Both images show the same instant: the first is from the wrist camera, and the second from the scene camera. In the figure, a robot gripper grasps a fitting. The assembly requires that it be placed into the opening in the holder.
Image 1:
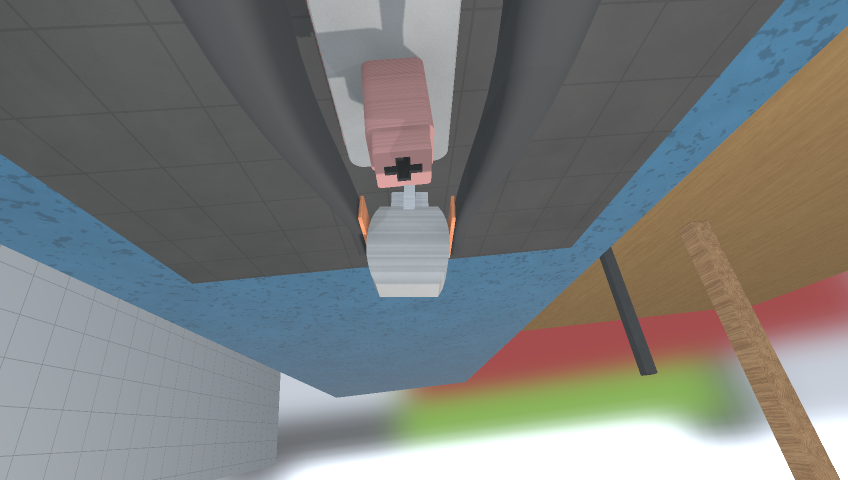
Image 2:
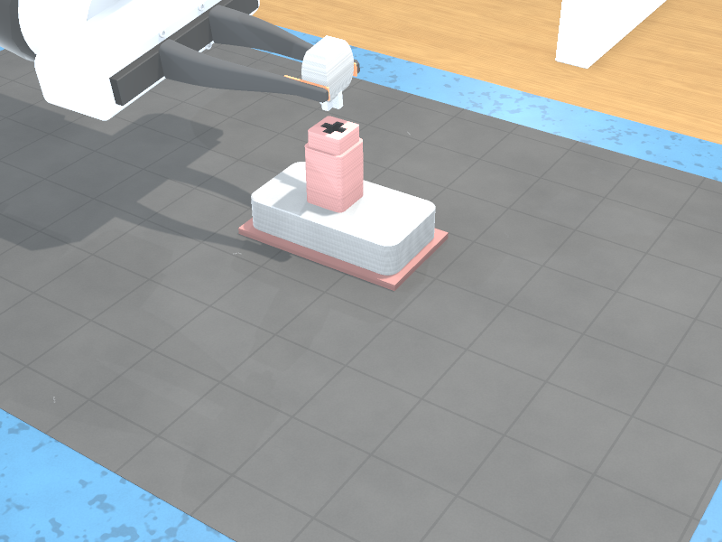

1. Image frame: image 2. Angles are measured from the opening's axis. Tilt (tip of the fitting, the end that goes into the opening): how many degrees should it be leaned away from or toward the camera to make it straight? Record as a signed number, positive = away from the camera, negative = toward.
-6°
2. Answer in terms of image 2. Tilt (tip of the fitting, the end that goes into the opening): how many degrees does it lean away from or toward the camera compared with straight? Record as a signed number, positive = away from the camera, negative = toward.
6°
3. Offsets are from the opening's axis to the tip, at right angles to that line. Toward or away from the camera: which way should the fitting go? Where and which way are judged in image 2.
Toward the camera
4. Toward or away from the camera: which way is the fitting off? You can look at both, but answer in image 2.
Away from the camera
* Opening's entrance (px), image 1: [403, 169]
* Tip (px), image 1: [410, 194]
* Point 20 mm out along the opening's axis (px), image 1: [408, 216]
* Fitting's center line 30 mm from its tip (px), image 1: [408, 275]
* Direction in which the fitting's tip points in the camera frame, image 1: [0.00, -0.90, 0.45]
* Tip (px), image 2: [331, 105]
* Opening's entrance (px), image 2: [333, 127]
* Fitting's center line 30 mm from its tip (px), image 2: [326, 54]
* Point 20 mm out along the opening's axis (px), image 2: [332, 93]
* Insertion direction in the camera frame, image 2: [0.00, 0.81, 0.58]
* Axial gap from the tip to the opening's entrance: 12 mm
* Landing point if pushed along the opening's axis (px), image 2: [332, 125]
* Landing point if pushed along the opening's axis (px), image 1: [406, 166]
